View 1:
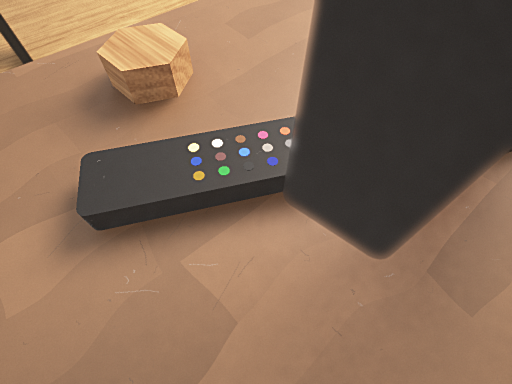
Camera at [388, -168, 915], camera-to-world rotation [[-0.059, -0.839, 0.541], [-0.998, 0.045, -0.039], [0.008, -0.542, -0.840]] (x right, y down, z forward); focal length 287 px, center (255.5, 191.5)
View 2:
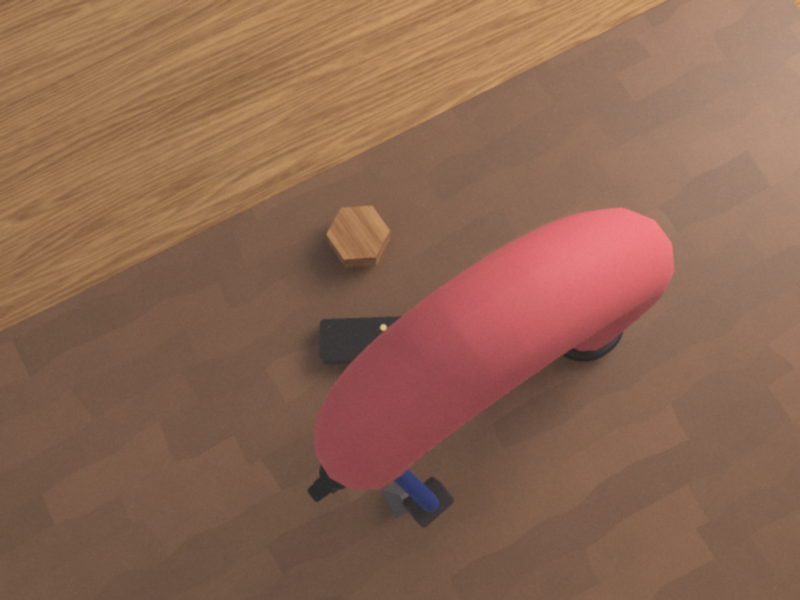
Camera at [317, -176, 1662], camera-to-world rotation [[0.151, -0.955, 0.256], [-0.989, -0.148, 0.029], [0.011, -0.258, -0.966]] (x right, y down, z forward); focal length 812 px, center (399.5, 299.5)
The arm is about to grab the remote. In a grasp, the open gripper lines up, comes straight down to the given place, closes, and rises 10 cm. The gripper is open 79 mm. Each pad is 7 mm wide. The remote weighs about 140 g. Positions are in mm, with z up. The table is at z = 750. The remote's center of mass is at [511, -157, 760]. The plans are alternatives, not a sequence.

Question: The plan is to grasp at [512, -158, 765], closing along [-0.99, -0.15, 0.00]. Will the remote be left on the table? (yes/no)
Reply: no

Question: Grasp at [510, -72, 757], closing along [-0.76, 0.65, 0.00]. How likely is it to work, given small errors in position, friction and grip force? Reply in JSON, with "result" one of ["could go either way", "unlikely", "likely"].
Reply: {"result": "unlikely"}

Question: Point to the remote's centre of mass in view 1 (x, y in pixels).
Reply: [227, 164]
